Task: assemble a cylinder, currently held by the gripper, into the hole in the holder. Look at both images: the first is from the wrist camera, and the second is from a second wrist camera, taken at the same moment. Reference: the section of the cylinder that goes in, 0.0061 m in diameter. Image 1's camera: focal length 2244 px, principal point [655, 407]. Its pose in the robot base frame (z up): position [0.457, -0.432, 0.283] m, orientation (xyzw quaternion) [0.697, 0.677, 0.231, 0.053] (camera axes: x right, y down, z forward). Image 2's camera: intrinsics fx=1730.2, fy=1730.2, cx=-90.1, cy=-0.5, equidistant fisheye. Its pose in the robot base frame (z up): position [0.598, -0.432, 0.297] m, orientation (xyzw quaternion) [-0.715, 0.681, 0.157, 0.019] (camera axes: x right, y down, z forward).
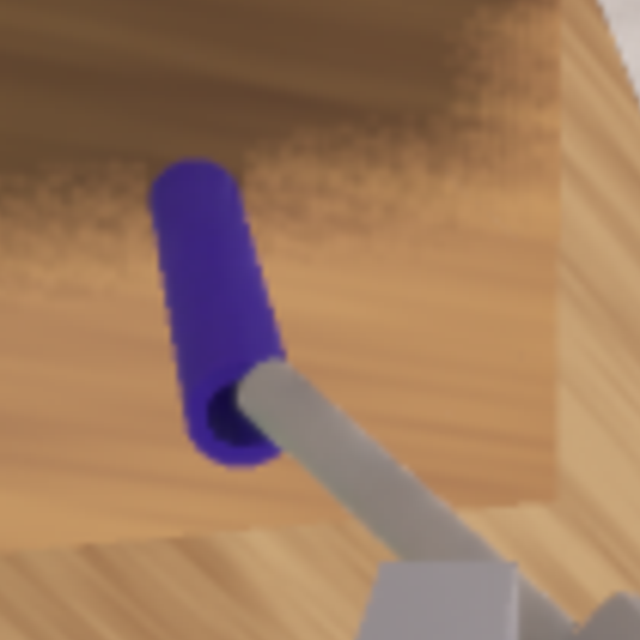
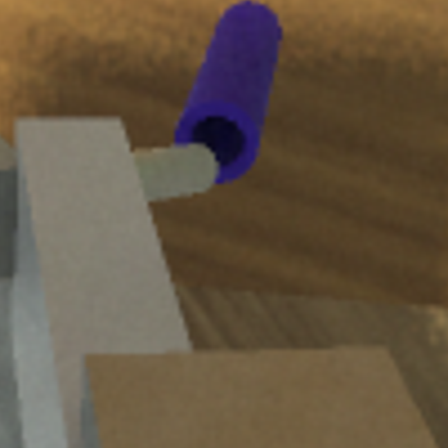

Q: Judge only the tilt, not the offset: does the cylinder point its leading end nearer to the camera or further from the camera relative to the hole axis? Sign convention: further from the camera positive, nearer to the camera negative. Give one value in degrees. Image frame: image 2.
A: 4
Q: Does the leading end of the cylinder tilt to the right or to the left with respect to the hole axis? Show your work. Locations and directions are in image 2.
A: Leading end at [195, 168]
30 mm back along its center line: [68, 187]
If it were straight, that would be at [169, 246]
The difference has a component of 115.4 px to the left
At about 9.21 px/mm, that's 115.4 / 9.21 = 12.5 mm
Its back end leans asin(12.5 / 30) = 25° that way, so its leading end points to the right
Final answer: right
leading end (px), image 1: [268, 388]
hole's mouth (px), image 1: [243, 416]
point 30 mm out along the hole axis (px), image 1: [275, 560]
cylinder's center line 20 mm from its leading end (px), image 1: [382, 495]
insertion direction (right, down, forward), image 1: [-0.25, -0.39, 0.89]
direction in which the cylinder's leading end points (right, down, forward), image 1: [-0.60, -0.46, 0.65]
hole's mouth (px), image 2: [216, 142]
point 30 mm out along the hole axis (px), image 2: [193, 216]
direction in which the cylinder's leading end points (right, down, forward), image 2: [0.60, 0.01, 0.80]
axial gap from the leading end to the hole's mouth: 1.4 mm
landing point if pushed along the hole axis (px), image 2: [196, 165]
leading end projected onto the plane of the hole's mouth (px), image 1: [266, 383]
